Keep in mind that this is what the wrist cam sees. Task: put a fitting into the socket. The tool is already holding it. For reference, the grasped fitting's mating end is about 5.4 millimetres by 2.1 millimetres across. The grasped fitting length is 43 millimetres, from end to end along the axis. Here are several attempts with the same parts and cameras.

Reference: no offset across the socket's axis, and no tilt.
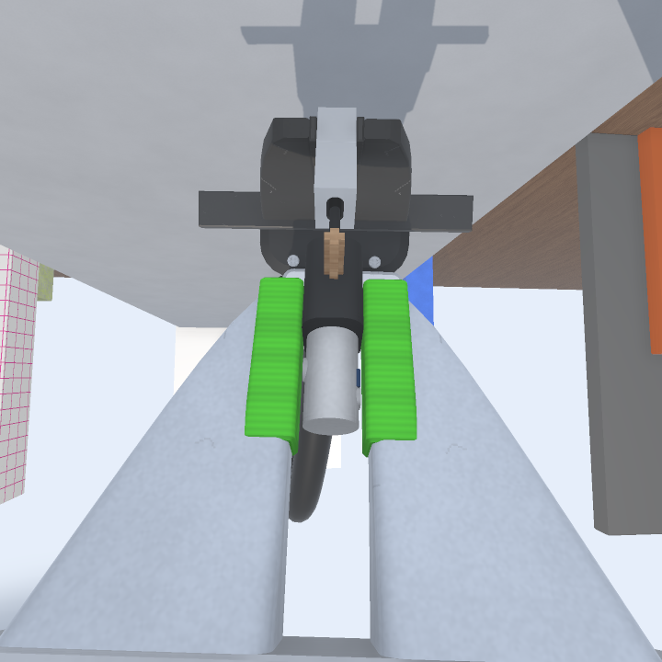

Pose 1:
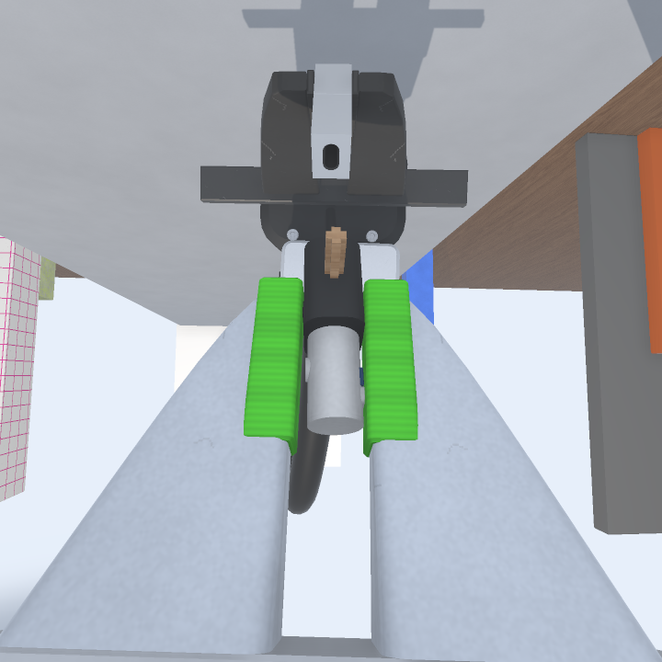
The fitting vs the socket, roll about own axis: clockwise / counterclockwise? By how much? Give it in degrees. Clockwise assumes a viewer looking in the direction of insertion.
Clockwise, 2°
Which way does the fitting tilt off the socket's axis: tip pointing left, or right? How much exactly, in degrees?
Left, 2°
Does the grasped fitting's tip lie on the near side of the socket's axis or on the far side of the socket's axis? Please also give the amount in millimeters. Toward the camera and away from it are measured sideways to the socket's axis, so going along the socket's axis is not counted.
Far side, 1.9 mm
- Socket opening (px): (331, 157)

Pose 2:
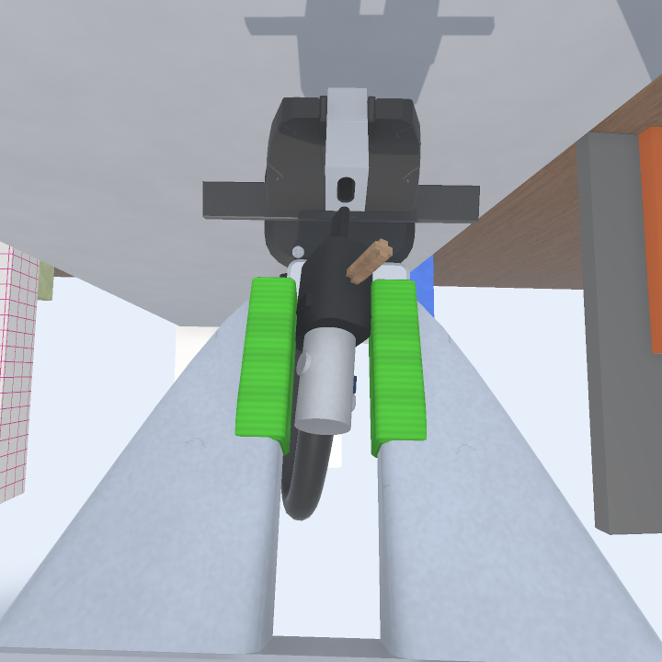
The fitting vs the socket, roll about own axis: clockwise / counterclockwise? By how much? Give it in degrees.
Clockwise, 27°
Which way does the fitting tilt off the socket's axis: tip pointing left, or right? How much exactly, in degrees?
Right, 3°
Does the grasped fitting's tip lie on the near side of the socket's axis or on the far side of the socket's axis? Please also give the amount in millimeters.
Far side, 2.7 mm
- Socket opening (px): (345, 190)

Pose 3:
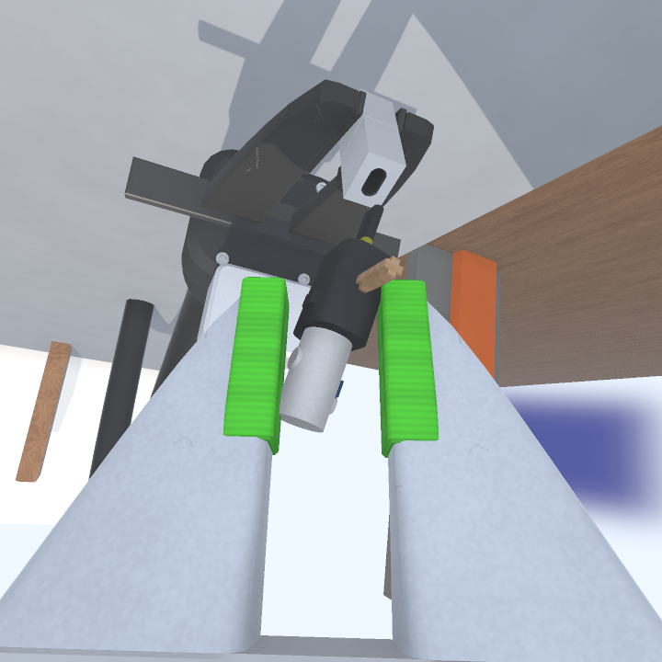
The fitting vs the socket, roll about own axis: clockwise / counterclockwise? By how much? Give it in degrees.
Clockwise, 6°
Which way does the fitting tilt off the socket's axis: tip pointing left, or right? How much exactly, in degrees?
Right, 23°
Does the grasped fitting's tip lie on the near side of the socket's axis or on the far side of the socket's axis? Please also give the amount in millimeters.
Far side, 1.2 mm
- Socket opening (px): (373, 182)

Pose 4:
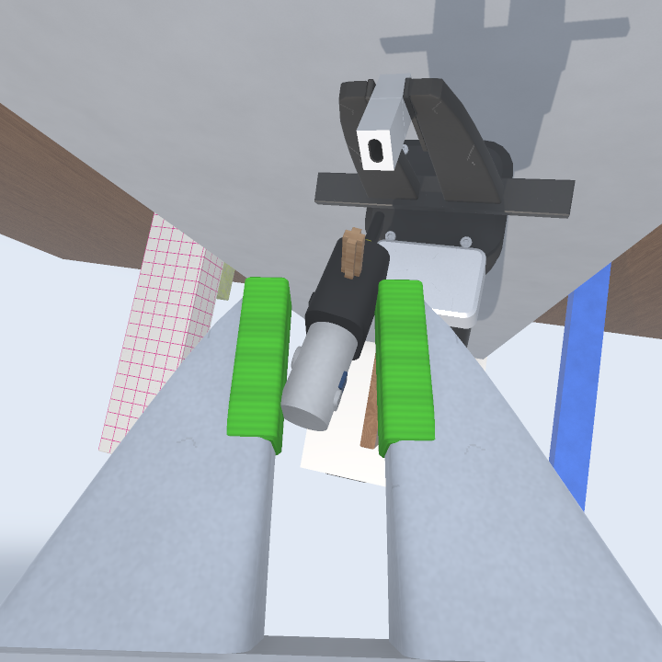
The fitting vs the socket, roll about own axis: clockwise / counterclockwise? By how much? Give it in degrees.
Clockwise, 13°
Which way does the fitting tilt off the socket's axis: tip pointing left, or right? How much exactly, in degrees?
Right, 2°
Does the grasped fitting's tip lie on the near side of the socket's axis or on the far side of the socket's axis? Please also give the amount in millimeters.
Near side, 9.6 mm
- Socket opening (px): (375, 151)

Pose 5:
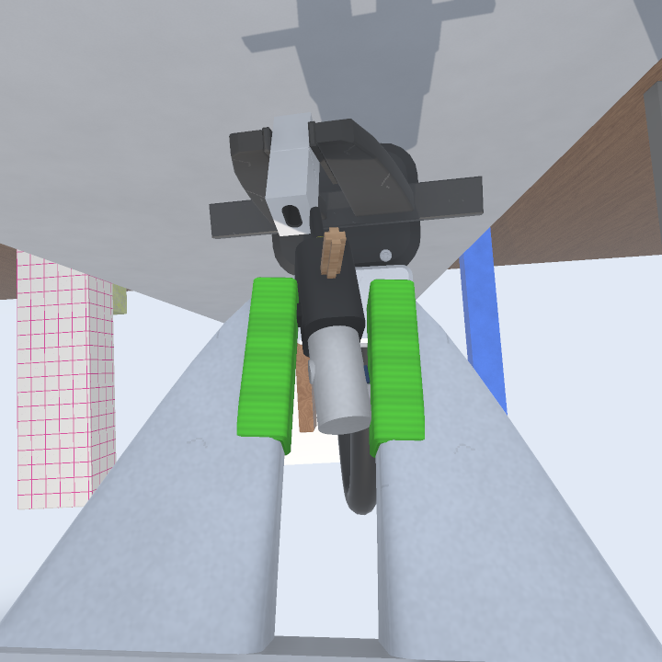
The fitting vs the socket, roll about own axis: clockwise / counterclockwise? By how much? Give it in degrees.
Clockwise, 14°
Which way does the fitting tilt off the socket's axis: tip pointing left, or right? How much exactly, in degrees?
Left, 8°
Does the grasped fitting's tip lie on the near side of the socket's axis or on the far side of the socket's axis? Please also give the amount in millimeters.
Near side, 2.3 mm
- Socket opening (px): (292, 216)

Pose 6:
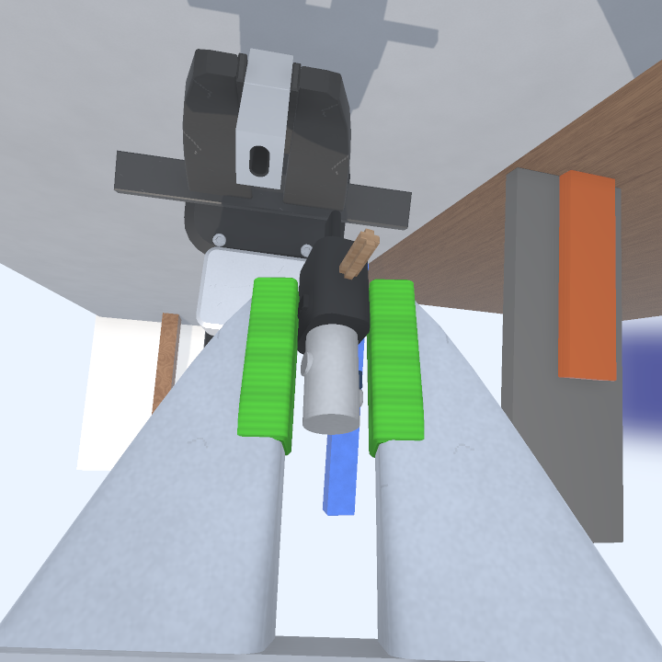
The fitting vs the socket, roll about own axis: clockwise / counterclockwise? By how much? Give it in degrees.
Clockwise, 11°
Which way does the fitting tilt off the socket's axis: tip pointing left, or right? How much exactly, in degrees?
0°
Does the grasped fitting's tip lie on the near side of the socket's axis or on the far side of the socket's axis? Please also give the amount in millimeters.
Far side, 12.4 mm
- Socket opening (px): (259, 161)

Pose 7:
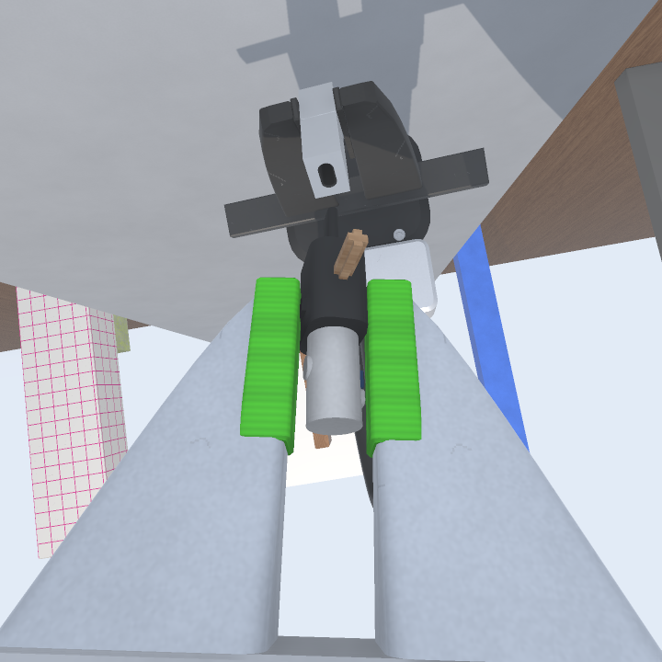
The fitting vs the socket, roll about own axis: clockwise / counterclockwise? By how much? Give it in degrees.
Clockwise, 26°
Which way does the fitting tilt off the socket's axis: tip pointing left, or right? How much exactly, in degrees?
Right, 4°
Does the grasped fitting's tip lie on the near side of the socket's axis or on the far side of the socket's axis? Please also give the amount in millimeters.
Near side, 2.1 mm
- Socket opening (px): (327, 175)
